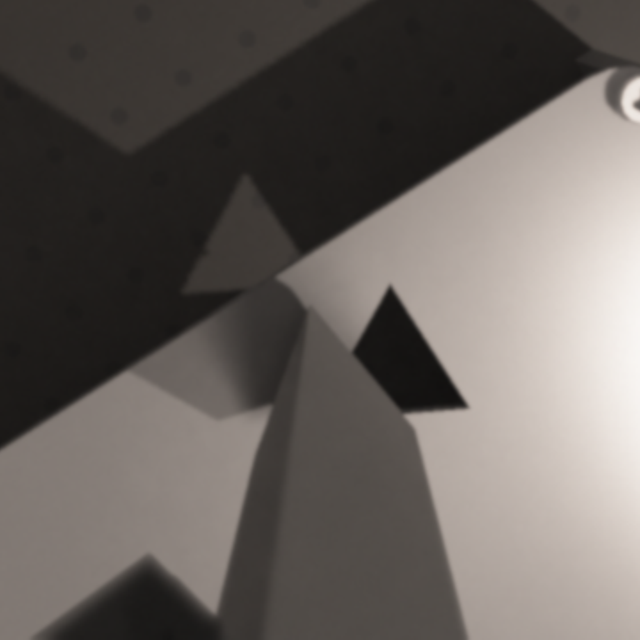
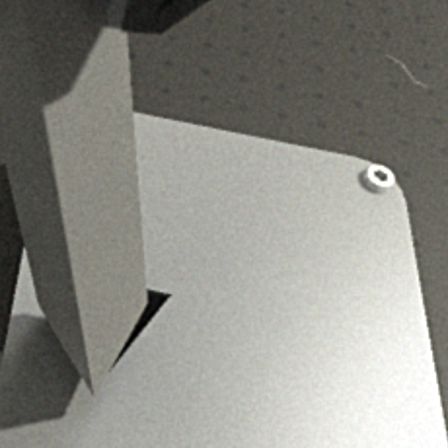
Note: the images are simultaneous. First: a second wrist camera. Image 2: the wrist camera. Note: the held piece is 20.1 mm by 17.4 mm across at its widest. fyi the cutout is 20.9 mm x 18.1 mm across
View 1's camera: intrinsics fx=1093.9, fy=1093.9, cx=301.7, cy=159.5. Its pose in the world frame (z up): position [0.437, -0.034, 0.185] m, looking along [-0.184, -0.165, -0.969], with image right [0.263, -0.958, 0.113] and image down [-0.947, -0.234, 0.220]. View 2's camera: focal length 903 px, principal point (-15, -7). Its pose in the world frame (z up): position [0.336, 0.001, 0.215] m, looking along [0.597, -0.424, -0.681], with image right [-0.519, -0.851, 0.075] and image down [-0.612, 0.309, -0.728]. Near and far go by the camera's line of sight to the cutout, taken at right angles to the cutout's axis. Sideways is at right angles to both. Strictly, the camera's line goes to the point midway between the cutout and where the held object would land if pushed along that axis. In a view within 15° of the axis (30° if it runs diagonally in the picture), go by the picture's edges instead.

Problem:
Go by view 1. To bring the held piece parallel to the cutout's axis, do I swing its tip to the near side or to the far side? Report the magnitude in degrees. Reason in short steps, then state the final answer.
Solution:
If it were straight, the held piece would be seen about 26° from end-on
It's seen about 14° from end-on
Its back end leans 26 - 14 = 12° to the near side, so its tip points to the far side
Answer: near side, 12 degrees

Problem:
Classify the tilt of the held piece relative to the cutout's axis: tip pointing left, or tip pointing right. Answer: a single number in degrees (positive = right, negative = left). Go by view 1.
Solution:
4

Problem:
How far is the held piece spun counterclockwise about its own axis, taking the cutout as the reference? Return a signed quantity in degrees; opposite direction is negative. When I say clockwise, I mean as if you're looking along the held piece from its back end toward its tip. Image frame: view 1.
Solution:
8

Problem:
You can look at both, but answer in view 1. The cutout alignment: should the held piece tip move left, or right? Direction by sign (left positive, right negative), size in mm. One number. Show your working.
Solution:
Tip at (326, 396), cutout at (391, 372)
Gap along the axis ≈ 4.7 mm
Pushed straight in, it lands at (321, 380)
Its miss has a component of 68.0 px left
Scale that way ≈ 7.82 px/mm
Offset = 68.0 / 7.82 = 8.7 mm
Answer: -8.7

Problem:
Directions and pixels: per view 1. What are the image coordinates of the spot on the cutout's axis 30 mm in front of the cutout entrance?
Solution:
(448, 492)

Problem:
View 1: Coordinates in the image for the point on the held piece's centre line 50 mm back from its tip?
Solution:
(320, 559)

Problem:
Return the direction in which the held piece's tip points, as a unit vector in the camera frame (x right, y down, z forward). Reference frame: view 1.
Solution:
[0.03, -0.04, 1.00]

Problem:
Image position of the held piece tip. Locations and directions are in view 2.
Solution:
(93, 333)

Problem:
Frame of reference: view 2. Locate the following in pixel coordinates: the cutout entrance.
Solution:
(115, 310)

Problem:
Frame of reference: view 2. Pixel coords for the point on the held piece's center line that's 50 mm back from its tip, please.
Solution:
(65, 163)

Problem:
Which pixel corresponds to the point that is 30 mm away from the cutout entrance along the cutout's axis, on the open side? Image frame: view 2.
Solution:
(146, 223)

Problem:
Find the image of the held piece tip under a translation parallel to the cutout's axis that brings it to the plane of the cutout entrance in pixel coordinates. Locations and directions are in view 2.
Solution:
(88, 345)

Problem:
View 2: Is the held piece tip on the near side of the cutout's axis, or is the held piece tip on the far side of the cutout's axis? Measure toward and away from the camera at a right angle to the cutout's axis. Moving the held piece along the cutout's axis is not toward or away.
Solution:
near side

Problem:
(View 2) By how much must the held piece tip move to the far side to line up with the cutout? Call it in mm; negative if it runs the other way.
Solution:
8.7
